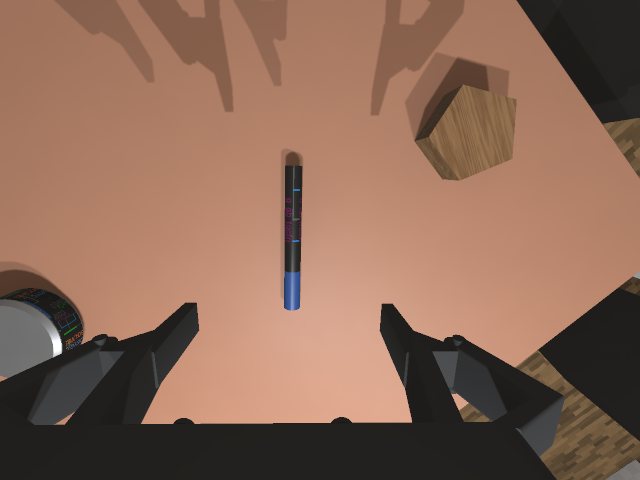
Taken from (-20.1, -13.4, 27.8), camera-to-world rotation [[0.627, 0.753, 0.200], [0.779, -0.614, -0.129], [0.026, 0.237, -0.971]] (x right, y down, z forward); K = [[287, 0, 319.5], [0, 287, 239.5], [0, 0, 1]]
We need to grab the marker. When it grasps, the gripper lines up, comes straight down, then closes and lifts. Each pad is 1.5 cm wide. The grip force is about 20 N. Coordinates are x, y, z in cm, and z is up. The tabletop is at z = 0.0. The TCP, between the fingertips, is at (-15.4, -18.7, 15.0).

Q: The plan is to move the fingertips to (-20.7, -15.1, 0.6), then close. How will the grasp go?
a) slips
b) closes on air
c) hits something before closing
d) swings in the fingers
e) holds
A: e

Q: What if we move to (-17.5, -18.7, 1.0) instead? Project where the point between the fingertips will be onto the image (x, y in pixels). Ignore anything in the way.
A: (287, 228)

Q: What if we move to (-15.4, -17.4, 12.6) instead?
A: (310, 282)

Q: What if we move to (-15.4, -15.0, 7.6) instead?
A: (337, 236)

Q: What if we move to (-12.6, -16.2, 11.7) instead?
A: (355, 298)

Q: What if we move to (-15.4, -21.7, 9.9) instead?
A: (261, 305)

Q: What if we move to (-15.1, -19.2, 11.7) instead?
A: (291, 298)

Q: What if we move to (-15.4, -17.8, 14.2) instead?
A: (304, 299)

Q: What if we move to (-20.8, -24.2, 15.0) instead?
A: (127, 305)
